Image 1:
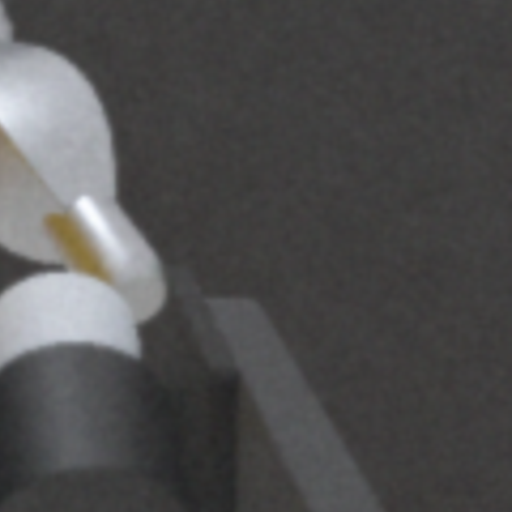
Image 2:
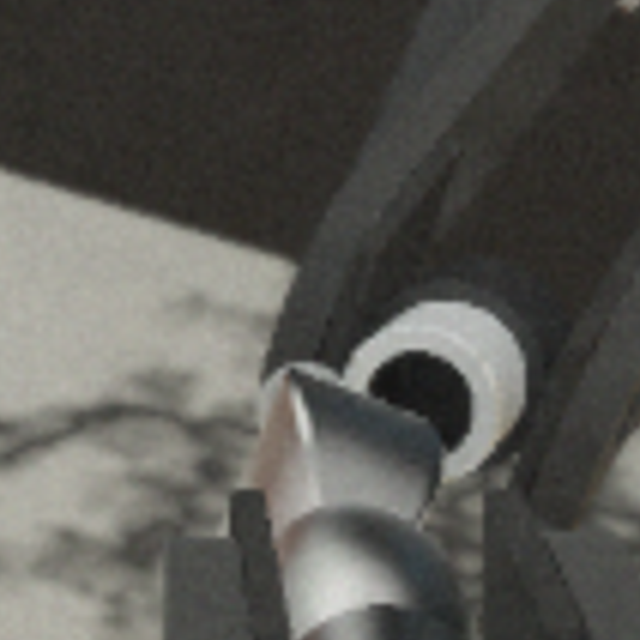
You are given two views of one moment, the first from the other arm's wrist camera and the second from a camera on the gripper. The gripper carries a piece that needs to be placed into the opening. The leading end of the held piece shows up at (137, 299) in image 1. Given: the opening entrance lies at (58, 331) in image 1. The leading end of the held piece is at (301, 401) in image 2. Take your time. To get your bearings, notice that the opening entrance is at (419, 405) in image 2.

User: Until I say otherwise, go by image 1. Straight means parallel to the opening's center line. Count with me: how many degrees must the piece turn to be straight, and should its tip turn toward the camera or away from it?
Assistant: 6 degrees, toward the camera.

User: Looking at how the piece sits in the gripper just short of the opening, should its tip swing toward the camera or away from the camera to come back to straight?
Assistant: Its tip should swing 6° toward the camera.
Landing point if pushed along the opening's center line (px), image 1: (146, 348)
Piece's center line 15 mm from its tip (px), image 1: (62, 195)
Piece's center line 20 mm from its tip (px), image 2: (325, 490)

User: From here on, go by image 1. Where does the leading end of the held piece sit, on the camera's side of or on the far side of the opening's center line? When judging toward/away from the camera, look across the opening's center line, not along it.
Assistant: Far side

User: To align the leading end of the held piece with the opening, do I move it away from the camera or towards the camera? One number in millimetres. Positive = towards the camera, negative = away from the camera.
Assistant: 2.8
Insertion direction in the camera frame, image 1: [-0.01, 0.47, -0.88]
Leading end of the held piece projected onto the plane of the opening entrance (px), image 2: (322, 384)

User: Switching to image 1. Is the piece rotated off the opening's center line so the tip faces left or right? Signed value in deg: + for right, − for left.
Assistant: 18

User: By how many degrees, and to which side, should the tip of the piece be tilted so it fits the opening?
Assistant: 18° to the left
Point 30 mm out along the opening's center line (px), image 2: (319, 498)
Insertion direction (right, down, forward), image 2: [0.35, -0.08, 0.93]
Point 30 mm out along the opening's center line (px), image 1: (30, 127)
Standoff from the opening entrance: 6.3 mm

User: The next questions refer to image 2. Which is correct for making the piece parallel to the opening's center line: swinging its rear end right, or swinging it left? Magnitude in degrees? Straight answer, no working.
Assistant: 18 degrees left

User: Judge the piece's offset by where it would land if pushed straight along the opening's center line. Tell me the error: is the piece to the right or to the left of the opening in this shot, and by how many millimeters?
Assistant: To the left, 7.0 millimeters
